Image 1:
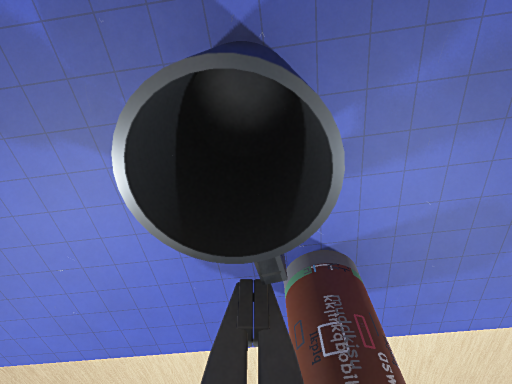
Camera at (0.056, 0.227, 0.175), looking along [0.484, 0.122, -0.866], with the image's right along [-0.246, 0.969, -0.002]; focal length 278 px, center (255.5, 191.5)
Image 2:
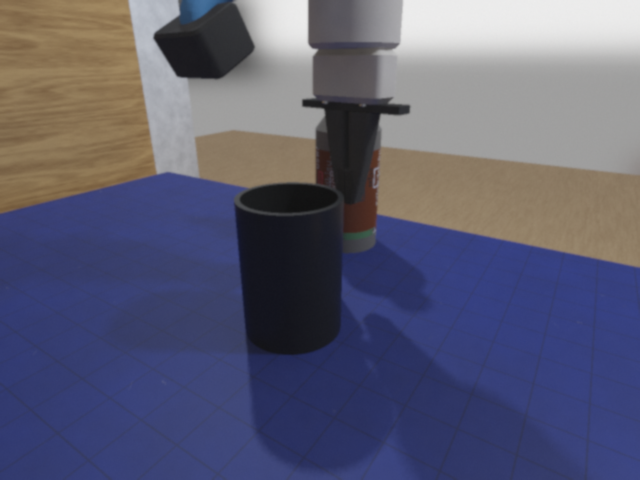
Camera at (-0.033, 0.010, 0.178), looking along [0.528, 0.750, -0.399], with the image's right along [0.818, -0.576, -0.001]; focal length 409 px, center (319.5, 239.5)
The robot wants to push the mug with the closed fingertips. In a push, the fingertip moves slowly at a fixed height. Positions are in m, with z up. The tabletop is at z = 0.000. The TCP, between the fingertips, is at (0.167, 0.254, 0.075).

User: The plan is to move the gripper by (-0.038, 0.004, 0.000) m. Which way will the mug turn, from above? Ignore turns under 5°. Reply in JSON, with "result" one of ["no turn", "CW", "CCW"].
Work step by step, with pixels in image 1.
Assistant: The push goes from (253, 288) to (282, 232).
In image 1, it goes mostly up.
The center of mass is at (243, 139). Projected to the push's height, it's at (239, 166).
The push's line passes right of the center of mass.
Pushing up, right of the center of mass, turns it counterclockwise.
Answer: {"result": "CCW"}
